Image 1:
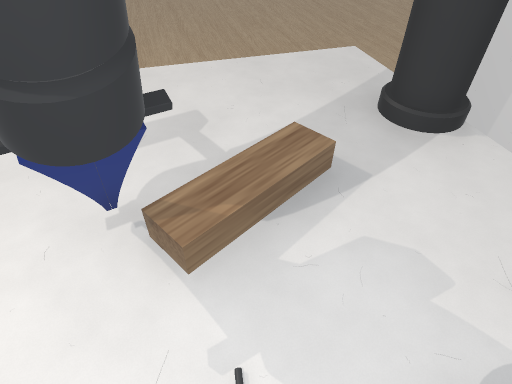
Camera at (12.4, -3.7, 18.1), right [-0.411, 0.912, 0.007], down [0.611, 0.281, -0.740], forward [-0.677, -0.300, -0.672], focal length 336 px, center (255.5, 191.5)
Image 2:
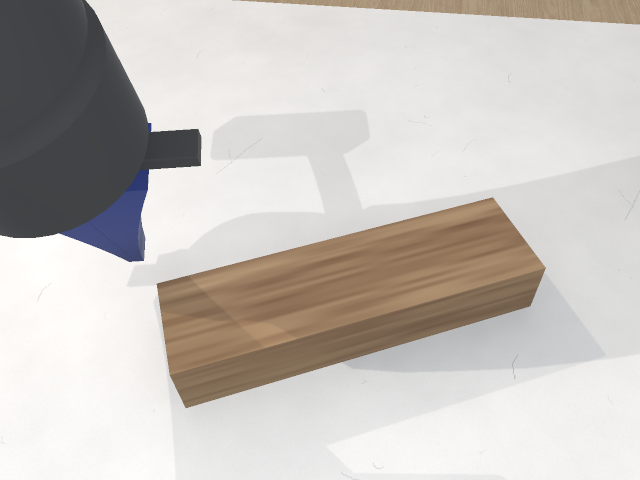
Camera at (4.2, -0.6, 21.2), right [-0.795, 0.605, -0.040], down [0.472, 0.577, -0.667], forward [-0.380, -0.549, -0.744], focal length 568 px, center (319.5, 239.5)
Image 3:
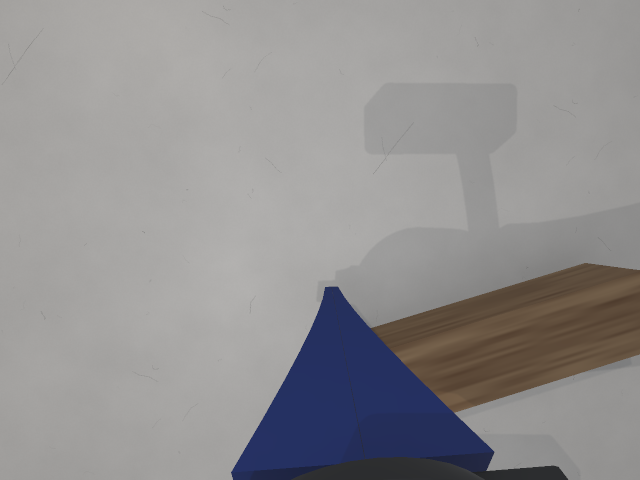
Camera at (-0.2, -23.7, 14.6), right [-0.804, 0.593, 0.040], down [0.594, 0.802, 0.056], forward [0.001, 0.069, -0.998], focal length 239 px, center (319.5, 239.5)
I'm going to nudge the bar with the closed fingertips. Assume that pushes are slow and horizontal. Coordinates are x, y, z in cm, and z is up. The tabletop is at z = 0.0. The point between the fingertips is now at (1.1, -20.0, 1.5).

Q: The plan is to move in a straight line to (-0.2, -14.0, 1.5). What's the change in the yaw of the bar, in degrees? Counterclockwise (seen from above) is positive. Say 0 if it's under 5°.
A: 19

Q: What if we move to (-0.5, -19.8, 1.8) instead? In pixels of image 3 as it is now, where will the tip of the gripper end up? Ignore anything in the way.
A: (358, 279)

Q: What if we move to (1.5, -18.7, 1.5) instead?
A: (339, 316)

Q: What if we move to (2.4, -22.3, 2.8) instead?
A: (284, 279)
